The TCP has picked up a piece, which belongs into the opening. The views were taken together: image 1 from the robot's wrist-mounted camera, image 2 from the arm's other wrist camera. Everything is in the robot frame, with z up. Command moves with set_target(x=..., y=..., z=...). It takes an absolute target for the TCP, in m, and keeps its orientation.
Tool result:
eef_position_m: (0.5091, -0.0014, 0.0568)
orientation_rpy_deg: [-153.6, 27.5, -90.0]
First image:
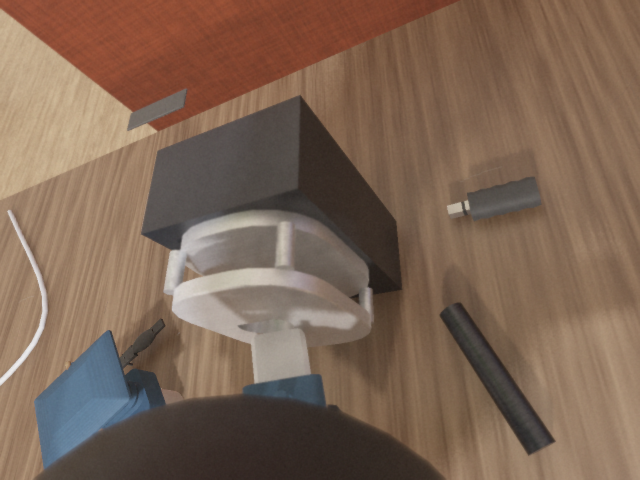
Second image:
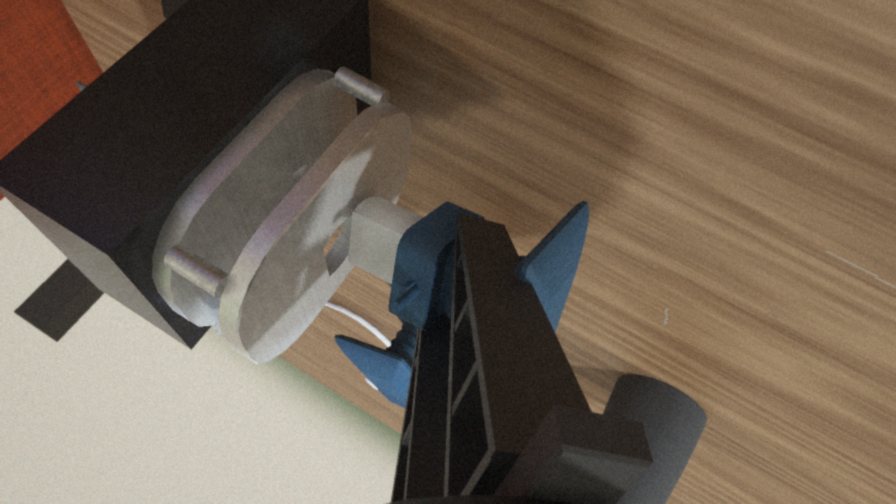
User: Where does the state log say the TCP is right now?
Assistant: (0.5091, -0.0014, 0.0568)

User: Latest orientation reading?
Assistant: [-153.6, 27.5, -90.0]
